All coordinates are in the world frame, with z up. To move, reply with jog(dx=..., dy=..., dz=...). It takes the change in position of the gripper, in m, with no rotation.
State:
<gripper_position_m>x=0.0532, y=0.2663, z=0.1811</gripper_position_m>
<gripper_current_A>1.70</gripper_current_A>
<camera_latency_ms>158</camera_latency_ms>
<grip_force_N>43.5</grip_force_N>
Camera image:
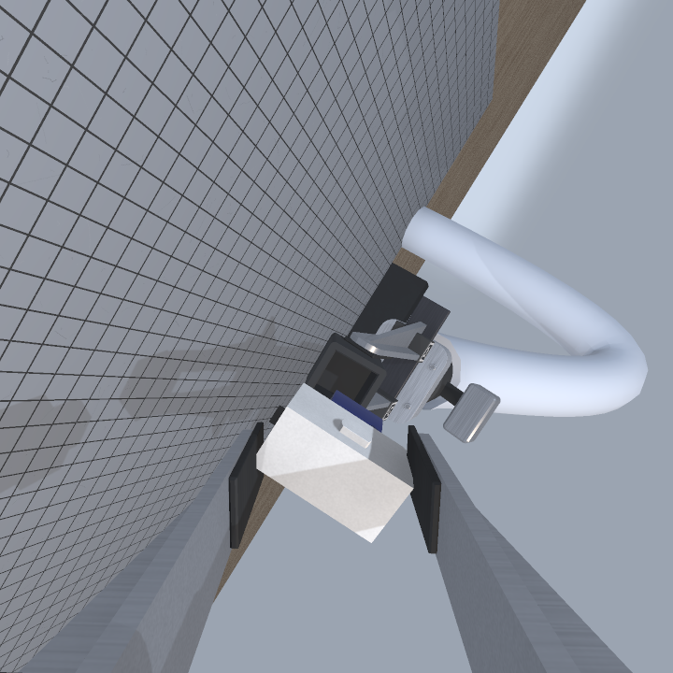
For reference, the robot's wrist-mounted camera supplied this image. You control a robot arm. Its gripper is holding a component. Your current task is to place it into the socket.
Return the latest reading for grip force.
43.5 N

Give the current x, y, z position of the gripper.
x=0.0532, y=0.2663, z=0.1811
